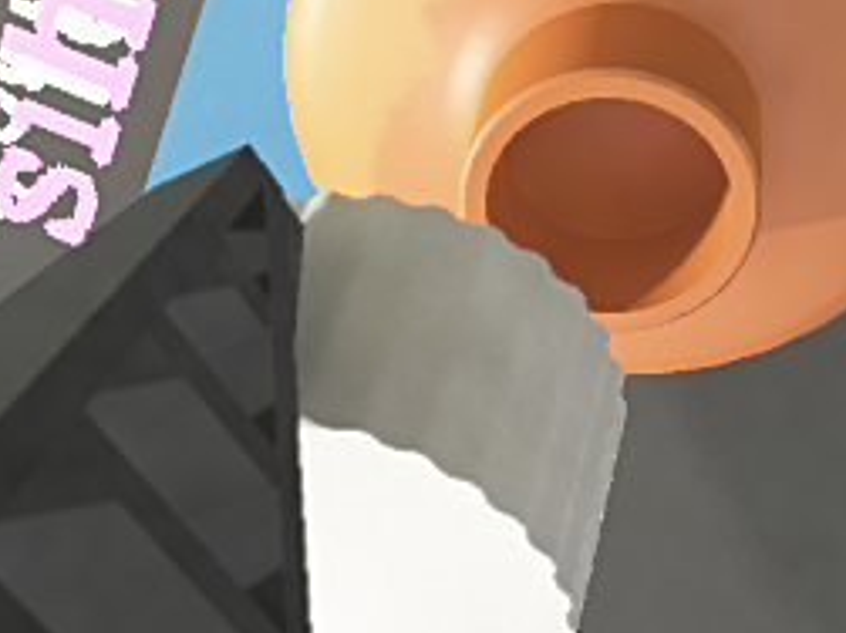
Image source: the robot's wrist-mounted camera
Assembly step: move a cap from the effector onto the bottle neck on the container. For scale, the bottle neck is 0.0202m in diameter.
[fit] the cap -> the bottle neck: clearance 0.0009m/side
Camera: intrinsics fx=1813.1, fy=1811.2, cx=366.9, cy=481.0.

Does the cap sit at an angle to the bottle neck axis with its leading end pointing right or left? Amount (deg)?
Right, 3.5°

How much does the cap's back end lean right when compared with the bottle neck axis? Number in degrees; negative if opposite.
-3.5

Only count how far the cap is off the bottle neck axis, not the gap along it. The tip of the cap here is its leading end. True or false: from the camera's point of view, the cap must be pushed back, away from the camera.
False

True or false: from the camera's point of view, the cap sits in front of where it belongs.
False

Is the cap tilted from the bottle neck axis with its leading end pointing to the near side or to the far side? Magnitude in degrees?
Near side, 11.2°
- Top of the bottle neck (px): (607, 209)
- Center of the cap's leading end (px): (394, 373)
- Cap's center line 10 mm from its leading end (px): (351, 498)
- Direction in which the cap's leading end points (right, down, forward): [0.25, -0.74, 0.62]
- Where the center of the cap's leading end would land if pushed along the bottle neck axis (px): (441, 204)
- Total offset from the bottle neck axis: 11 mm
